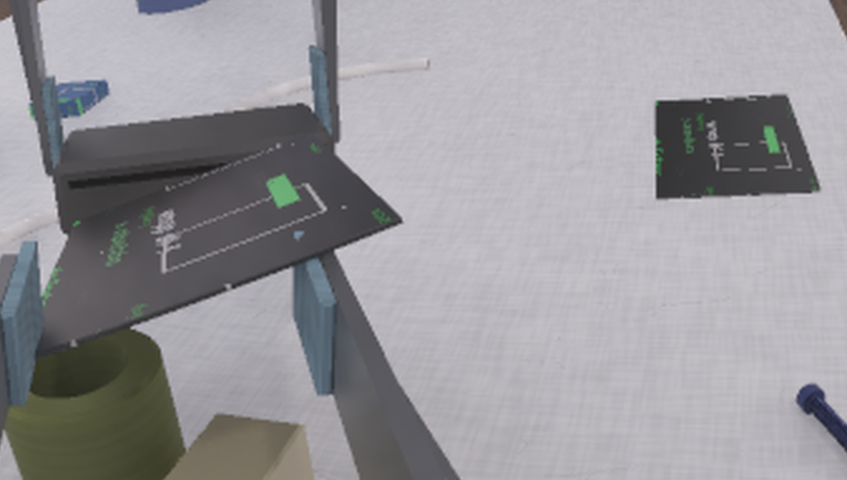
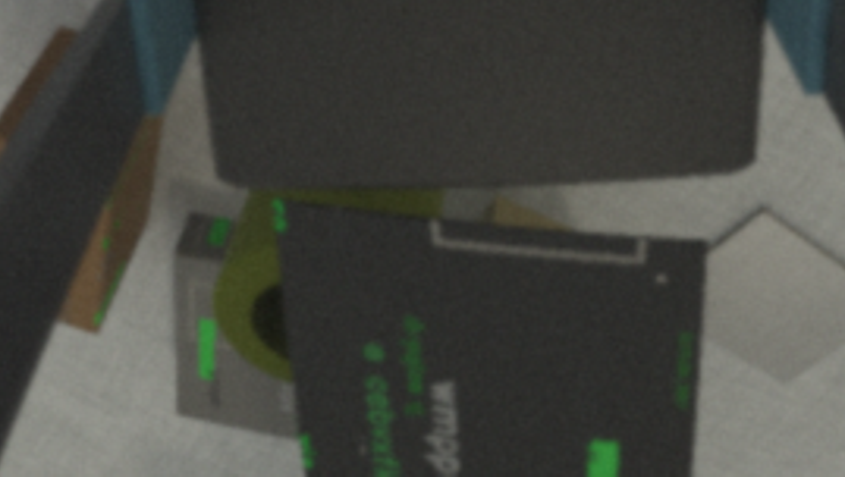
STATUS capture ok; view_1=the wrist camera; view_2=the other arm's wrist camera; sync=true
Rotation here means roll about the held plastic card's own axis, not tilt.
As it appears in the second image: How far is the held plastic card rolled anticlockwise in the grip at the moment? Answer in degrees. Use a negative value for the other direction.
-19

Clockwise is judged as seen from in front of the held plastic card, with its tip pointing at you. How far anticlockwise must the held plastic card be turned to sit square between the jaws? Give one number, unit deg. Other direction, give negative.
19

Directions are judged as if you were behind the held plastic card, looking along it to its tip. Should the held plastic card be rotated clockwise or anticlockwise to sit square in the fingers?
Clockwise
